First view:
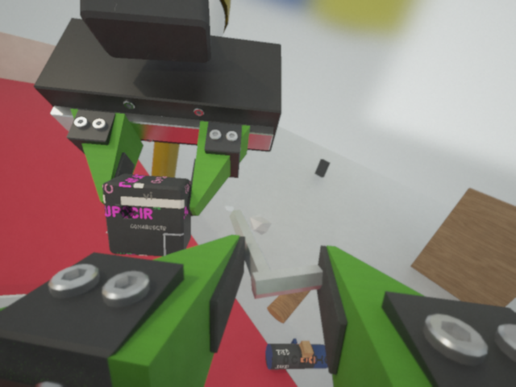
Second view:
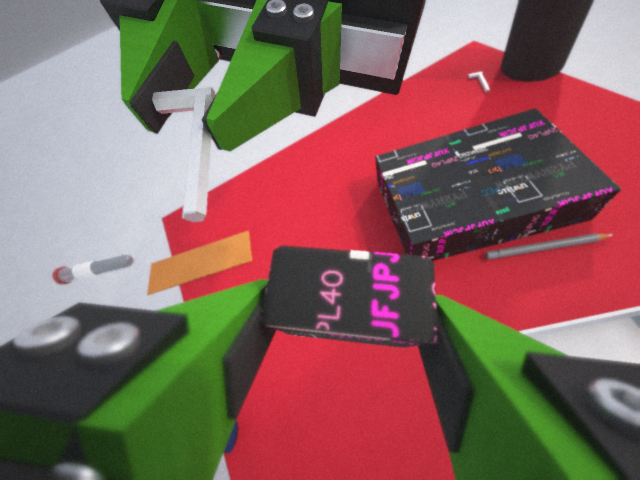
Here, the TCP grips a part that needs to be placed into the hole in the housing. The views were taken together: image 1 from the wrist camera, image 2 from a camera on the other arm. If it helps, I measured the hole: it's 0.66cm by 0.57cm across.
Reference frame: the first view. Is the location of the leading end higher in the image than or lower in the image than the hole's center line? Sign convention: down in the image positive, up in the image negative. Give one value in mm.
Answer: -0.9
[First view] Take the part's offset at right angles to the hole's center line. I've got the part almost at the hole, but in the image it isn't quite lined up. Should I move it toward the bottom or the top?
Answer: bottom
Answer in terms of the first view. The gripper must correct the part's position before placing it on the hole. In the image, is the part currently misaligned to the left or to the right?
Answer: To the right
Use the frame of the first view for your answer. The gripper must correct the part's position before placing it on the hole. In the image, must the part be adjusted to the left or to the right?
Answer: To the left
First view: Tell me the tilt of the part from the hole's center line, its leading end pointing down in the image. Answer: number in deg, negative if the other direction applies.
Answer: -1
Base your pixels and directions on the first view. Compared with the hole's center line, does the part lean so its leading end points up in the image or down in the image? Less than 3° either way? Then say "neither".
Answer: neither
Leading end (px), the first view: (236, 215)
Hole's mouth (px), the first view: (126, 212)
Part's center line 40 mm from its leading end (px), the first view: (264, 281)
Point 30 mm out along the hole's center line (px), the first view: (79, 250)
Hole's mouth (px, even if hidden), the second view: (379, 269)
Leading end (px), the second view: (194, 217)
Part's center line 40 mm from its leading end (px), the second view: (204, 101)
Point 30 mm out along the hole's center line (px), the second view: (383, 165)
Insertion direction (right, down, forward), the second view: [-0.11, 0.92, -0.37]
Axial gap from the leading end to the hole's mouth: 7.9 mm
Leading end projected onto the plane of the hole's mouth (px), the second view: (185, 246)
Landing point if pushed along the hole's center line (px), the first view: (237, 208)
